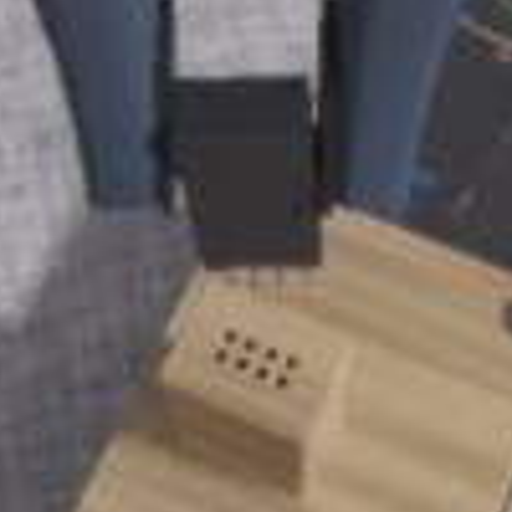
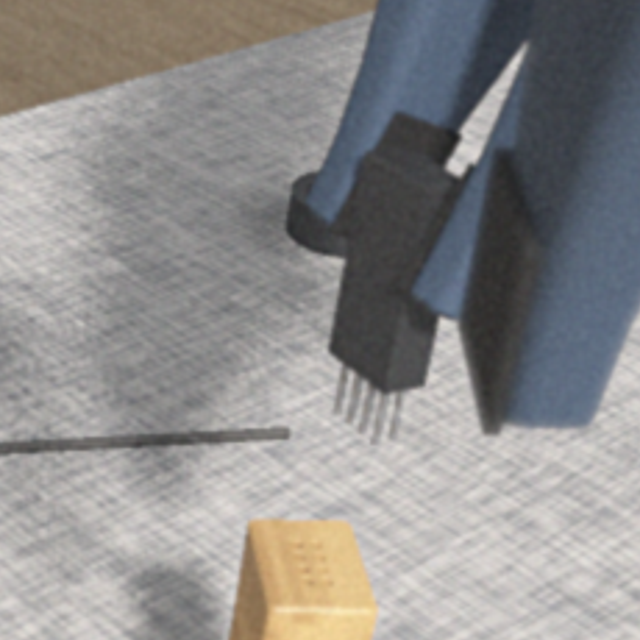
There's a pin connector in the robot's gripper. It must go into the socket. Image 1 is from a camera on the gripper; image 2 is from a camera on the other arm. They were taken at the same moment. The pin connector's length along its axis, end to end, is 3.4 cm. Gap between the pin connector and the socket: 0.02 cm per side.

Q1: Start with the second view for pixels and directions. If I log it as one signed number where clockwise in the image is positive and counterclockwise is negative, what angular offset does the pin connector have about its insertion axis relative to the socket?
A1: -24°
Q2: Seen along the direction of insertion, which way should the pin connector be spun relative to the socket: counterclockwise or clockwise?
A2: It should be spun clockwise.
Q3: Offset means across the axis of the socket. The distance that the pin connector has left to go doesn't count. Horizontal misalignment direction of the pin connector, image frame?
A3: right
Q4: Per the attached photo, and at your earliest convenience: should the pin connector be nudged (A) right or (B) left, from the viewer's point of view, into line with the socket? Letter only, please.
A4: B
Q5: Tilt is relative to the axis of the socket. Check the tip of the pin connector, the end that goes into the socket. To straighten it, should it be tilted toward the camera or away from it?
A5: Away from it
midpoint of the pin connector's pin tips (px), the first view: (268, 271)
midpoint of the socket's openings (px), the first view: (255, 358)
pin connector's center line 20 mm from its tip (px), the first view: (252, 182)
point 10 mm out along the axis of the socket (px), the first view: (253, 331)
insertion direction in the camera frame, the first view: [0.06, 0.39, 0.92]
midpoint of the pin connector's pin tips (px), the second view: (364, 426)
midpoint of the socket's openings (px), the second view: (311, 562)
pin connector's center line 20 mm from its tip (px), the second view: (394, 276)
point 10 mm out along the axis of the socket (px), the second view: (323, 499)
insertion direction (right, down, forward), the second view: [-0.06, 0.83, 0.55]
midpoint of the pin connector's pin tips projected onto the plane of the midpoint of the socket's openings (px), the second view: (336, 566)
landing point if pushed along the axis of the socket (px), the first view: (272, 337)
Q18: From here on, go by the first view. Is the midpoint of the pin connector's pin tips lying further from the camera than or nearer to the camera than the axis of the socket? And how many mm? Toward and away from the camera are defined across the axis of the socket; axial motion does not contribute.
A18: further, 2 mm
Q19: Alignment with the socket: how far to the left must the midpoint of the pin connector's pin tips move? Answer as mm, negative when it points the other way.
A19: 2
